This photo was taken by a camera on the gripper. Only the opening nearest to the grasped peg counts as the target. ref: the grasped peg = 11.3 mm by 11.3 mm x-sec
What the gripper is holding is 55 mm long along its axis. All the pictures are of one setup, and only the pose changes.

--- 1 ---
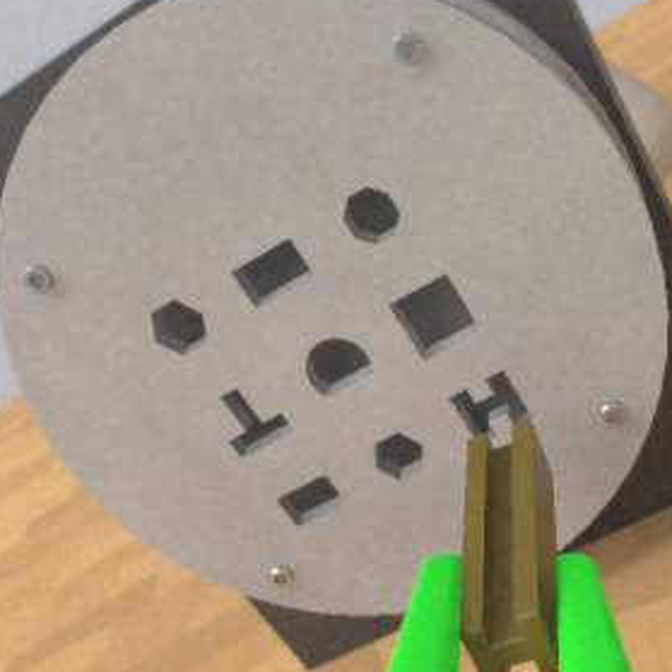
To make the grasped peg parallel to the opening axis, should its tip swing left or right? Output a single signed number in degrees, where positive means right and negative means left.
1
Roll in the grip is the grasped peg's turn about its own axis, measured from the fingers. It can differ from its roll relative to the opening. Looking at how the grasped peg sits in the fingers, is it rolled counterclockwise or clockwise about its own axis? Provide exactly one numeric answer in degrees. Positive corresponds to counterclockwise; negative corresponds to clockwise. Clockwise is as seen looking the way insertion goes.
20
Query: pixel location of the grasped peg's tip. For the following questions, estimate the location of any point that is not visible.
(510, 454)
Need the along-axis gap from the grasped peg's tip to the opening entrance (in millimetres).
21.2

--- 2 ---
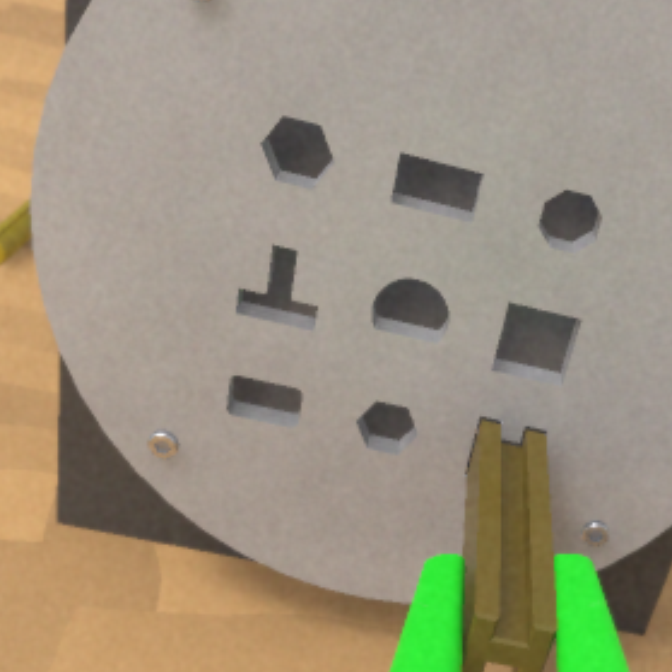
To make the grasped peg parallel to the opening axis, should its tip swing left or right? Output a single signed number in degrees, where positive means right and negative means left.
0
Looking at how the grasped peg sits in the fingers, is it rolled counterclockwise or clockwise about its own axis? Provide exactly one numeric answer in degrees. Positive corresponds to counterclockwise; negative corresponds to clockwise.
-14
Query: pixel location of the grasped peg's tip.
(505, 454)
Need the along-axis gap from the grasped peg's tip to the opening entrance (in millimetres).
0.2

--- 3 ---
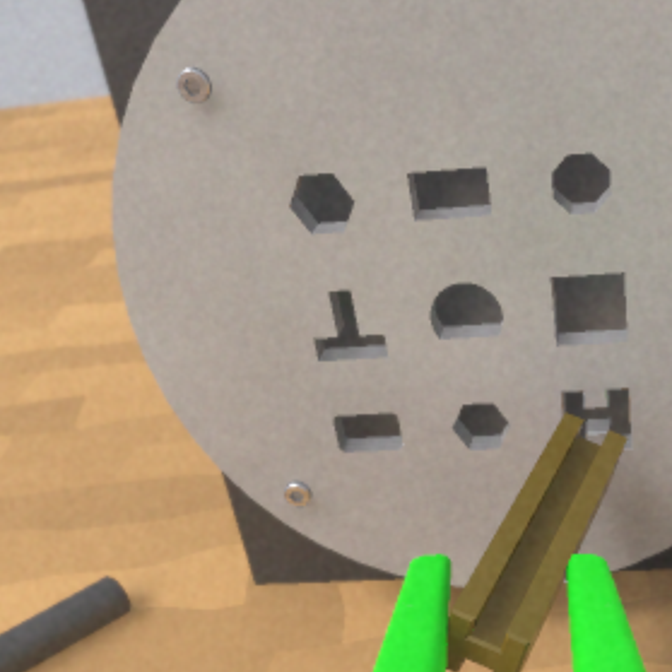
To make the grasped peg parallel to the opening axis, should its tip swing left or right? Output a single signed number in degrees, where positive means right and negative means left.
-13
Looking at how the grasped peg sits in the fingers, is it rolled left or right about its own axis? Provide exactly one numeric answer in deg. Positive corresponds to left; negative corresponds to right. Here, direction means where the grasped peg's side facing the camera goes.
-15
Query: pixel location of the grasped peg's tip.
(587, 450)
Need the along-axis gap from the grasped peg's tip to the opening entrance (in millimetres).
9.4

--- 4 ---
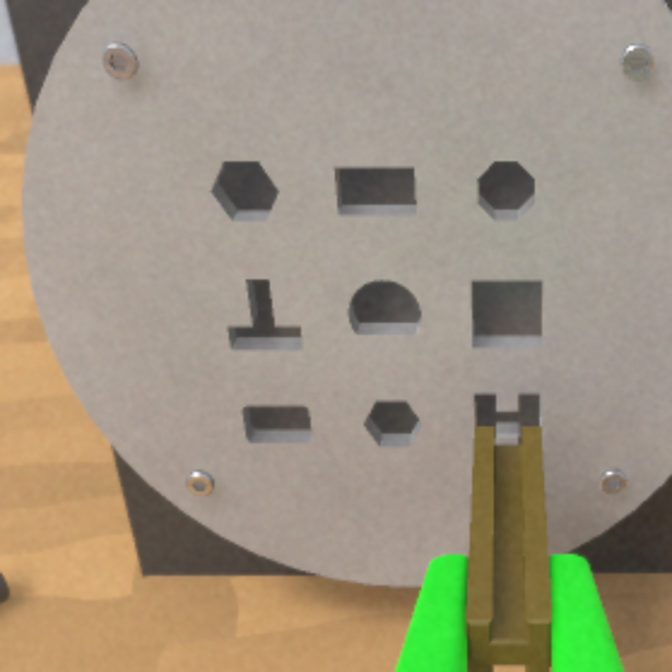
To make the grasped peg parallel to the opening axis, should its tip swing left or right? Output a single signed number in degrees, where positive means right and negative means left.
0
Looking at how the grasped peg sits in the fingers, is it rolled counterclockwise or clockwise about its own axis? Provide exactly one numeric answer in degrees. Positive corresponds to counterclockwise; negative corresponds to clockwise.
0
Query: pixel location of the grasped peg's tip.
(508, 454)
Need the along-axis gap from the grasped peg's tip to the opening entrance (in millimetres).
11.3
